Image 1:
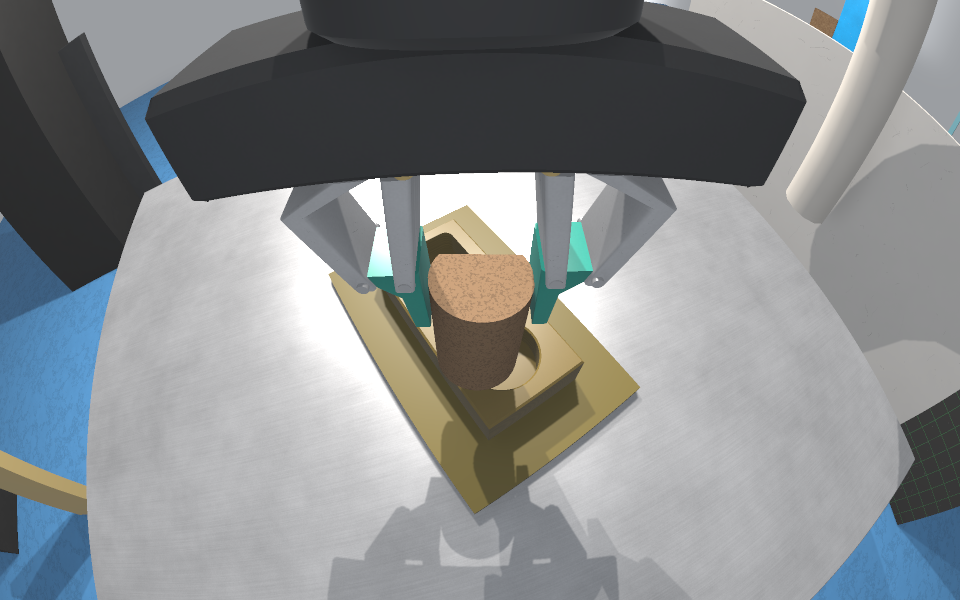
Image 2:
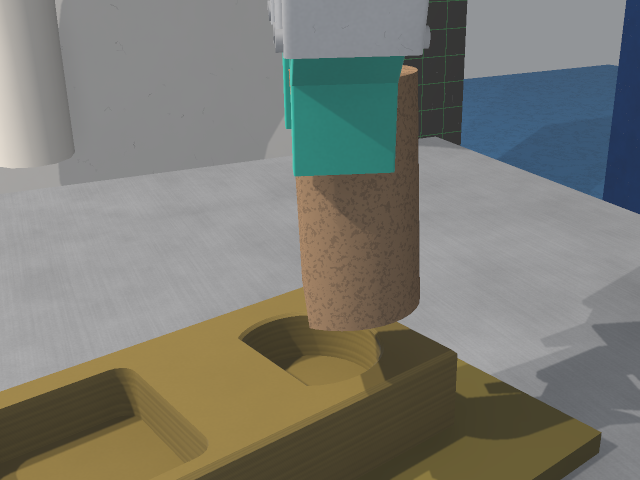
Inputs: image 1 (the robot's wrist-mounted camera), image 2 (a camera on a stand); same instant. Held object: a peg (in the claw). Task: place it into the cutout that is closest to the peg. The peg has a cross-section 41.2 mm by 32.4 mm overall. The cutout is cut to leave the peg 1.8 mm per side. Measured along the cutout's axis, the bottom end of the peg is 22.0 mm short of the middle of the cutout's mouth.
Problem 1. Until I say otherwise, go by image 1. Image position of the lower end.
(477, 353)
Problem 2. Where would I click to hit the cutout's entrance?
(501, 353)
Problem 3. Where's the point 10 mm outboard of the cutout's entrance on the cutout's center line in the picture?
(502, 345)
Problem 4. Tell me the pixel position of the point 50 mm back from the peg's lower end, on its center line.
(480, 297)
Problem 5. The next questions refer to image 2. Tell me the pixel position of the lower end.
(346, 299)
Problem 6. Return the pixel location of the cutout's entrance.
(308, 345)
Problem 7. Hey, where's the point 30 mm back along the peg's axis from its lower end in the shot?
(342, 197)
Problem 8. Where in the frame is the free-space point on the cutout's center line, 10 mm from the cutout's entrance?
(307, 316)
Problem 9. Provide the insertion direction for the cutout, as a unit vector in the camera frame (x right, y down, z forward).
[0.02, 0.93, 0.36]
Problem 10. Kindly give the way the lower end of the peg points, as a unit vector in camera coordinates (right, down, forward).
[0.05, 0.94, 0.32]
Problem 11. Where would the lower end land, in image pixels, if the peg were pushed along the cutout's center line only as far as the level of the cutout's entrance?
(347, 366)
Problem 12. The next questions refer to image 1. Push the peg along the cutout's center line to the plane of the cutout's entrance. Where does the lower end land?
(477, 370)
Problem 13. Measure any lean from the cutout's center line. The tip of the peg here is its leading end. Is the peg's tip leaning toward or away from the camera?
It's leaning toward the camera.
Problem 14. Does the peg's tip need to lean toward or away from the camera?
It needs to lean away from the camera.
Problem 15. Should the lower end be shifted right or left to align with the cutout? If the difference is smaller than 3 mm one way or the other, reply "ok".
Right
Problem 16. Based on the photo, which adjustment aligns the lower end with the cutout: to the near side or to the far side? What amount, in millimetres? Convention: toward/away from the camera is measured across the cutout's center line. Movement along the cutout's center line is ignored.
Far side, 11.4 mm
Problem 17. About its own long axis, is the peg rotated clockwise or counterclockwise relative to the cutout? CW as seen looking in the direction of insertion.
Clockwise
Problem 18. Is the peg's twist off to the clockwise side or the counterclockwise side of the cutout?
clockwise
